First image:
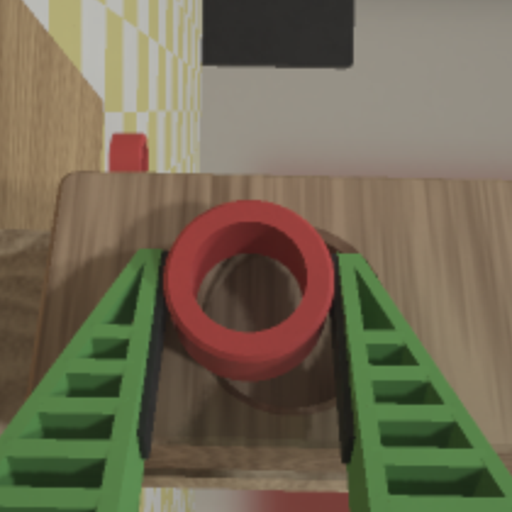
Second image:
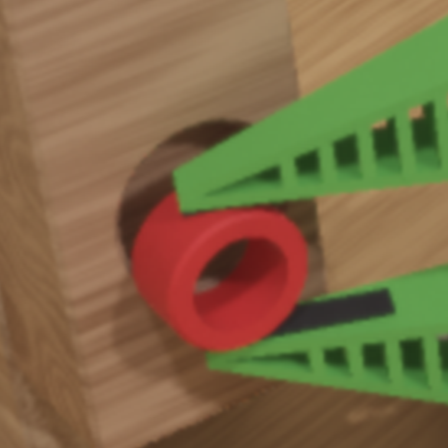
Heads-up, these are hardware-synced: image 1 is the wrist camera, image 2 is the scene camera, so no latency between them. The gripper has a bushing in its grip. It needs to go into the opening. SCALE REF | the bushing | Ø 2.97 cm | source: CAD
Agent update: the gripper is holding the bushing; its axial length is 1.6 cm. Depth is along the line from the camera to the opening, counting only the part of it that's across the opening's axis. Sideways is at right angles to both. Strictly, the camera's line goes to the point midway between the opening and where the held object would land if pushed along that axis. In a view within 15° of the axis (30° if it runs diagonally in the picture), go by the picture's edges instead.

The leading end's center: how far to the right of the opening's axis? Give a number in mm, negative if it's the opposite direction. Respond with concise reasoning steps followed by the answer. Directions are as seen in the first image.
Leading end at x=249, y=302, opening at x=290, y=314
Gap along the axis ≈ 0.3 mm
Pushed straight in, it lands at x=249, y=303
Its miss has a component of 42.3 px to the left
Scale that way ≈ 5.25 px/mm
Offset = 42.3 / 5.25 = 8.1 mm
Answer: -8.1
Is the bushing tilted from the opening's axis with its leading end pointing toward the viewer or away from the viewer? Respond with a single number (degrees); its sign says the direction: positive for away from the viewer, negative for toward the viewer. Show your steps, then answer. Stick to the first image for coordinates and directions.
If it were straight, the bushing would be seen about 18° from end-on
It's seen about 18° from end-on
Its tail end leans 18 - 18 = 0°
Answer: 0
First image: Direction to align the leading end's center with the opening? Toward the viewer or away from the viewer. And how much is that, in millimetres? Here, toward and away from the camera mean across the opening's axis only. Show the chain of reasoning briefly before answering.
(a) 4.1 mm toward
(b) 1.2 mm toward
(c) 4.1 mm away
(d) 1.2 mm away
The first image: leading end at x=249, y=302, opening at x=290, y=314
The second image: leading end at x=202, y=246, opening at x=204, y=208
Let g be the gap along the axis, d the offset away from the first image's camera, and s the offset to the right in the first image
s ≈ -8.1 mm
In the first image it looks 0.5 mm out along the axis: 0.3 g + 0.95 d + 0.09 s = 0.5
In the second image it looks 4.7 mm out along the axis: 0.63 g - 0.45 d - 0.63 s = 4.7
Solving: g = 0.2 mm, d = 1.2 mm
Answer: b
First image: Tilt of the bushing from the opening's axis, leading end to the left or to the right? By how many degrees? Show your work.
Leading end at x=249, y=302
10 mm back along its center line: x=249, y=285
If it were straight, that would be at x=249, y=285
The difference has a component of 0.7 px to the left
At about 5.58 px/mm, that's 0.7 / 5.58 = 0.1 mm
Its tail end leans asin(0.1 / 10) = 1° that way, so its leading end points to the right
Answer: 1° right
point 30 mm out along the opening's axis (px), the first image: x=301, y=256
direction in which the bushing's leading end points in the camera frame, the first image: [0.01, 0.46, 0.89]
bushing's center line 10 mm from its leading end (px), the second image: x=227, y=270
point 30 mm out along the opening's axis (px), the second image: x=281, y=278
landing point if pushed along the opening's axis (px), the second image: x=201, y=245
